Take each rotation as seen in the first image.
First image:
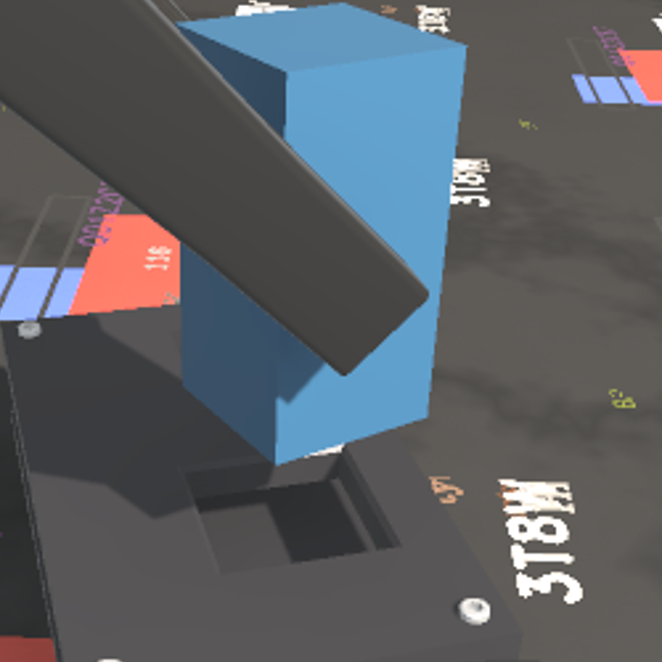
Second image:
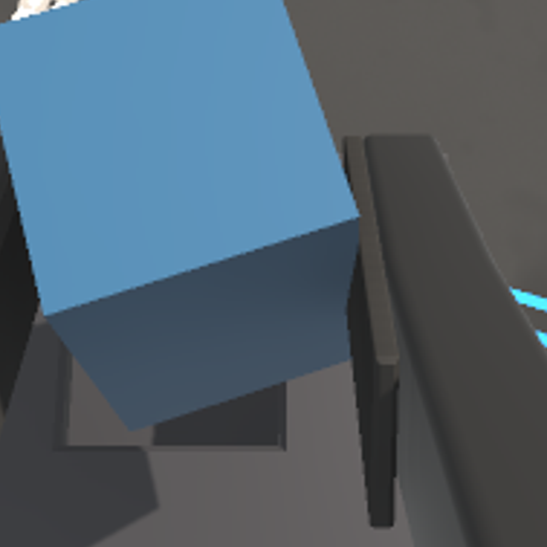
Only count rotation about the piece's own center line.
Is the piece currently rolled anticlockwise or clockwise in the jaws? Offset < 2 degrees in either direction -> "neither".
anticlockwise
